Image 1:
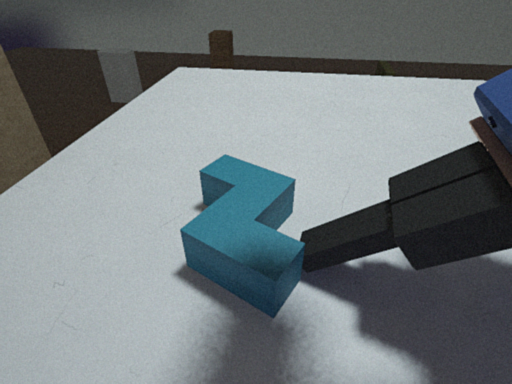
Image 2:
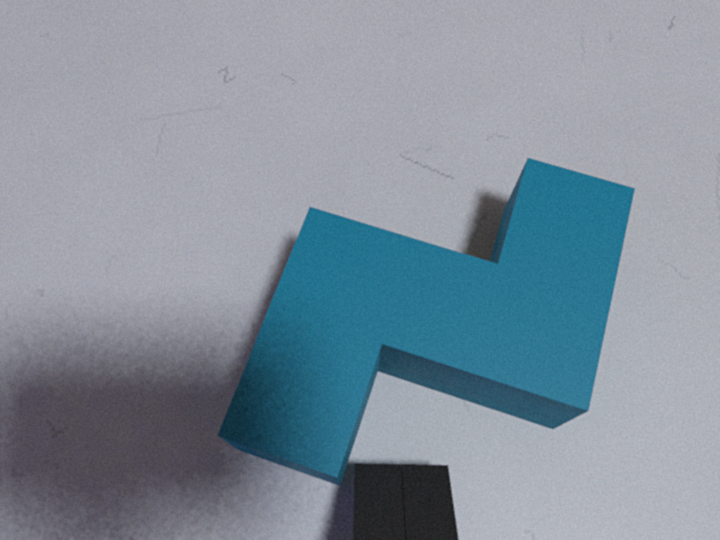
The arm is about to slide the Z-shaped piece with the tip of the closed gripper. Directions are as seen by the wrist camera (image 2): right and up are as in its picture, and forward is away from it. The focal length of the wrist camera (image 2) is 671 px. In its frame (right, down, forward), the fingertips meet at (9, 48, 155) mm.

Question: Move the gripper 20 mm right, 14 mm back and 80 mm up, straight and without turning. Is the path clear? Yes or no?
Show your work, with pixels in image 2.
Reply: Path of the gripper's tip: (400, 477) to (499, 118)
Height above the table: 6 mm to 49 mm
After 21 mm, a finger hits the Z-shaped piece at (472, 379).
Answer: No

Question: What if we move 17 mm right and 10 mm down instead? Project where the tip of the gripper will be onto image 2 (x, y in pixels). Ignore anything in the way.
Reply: (474, 521)
